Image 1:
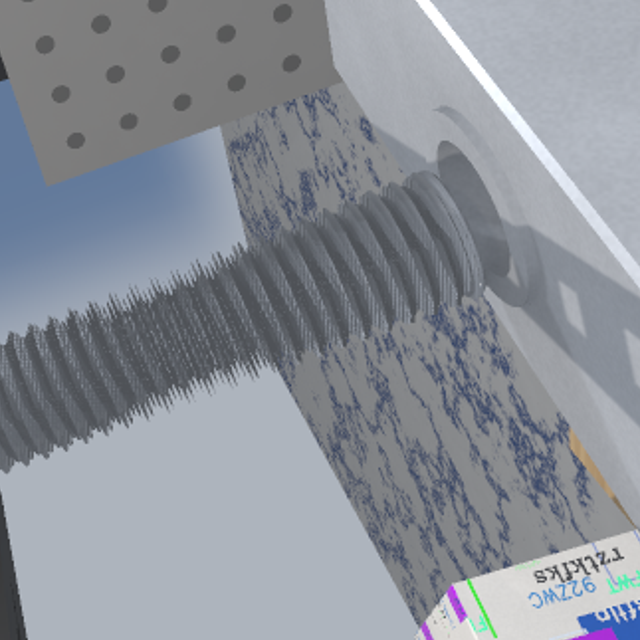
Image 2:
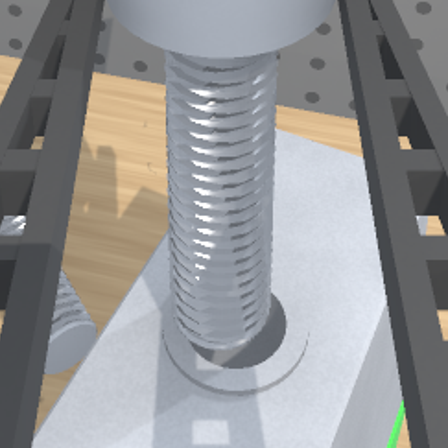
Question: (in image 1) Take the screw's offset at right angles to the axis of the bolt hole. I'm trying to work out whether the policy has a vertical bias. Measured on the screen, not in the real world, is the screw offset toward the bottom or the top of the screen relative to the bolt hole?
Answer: Bottom
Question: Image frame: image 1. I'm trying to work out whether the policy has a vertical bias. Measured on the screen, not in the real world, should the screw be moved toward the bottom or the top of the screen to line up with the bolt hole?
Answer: Top
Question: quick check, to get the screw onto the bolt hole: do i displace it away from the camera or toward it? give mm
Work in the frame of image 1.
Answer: toward the camera, 2.4 mm
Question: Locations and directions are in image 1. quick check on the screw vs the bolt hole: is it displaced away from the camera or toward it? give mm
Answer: away from the camera, 2.4 mm
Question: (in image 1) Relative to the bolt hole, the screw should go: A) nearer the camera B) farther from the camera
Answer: A
